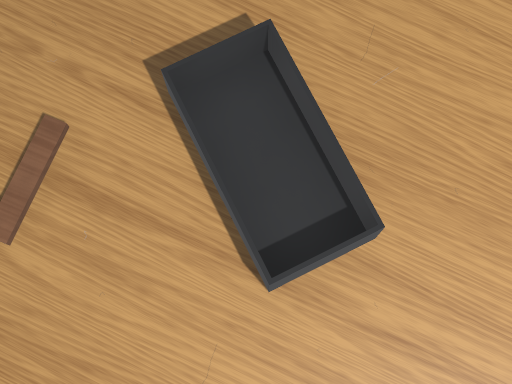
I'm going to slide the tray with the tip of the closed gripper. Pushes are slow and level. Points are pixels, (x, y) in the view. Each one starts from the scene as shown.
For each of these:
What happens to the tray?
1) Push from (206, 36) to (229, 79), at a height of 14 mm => It slides along with almost no turn.
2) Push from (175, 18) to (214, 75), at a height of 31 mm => It slides along with almost no turn.
